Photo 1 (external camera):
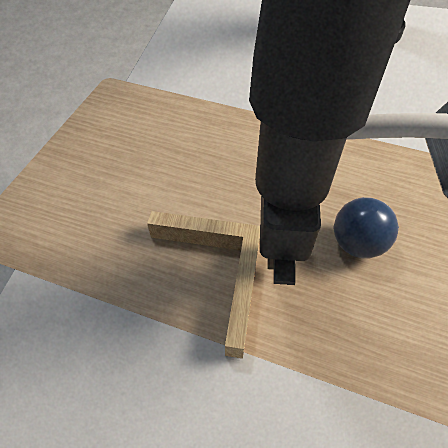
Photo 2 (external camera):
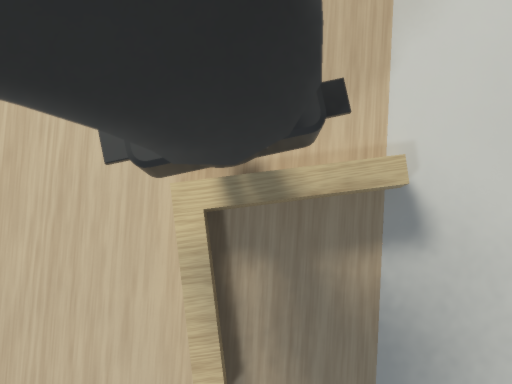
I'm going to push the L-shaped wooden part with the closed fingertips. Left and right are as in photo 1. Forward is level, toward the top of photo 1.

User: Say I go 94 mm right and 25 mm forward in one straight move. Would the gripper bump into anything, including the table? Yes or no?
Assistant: Yes
